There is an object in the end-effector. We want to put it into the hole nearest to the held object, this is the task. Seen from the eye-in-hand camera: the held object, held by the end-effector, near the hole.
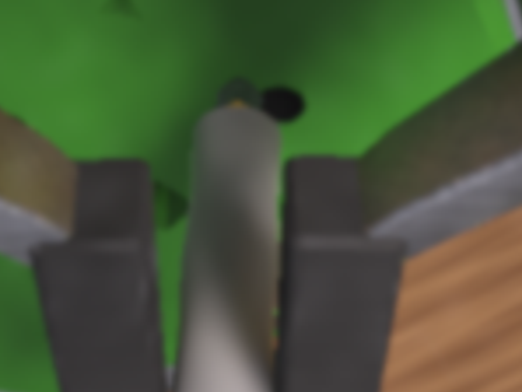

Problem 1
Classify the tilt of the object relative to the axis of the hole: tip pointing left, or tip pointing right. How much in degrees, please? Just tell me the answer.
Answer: right, 2 deg

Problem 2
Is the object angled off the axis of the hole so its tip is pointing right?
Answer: yes

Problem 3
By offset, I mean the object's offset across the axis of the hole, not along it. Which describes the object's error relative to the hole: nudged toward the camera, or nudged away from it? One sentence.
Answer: It's nudged toward the camera.

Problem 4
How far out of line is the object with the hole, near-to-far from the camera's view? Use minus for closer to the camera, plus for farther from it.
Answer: -2 mm

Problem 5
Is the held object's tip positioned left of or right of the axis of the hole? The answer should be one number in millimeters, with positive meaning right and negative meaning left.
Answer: -4

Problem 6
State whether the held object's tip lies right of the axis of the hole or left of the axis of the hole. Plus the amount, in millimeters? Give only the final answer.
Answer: left, 4 mm
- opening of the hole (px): (279, 105)
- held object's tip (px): (239, 88)
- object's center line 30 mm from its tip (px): (224, 352)
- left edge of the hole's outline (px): (254, 105)
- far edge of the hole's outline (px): (279, 123)

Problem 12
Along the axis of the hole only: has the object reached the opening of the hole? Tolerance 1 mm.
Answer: yes
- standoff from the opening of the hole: 0 mm
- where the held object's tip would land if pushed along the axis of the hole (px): (239, 86)
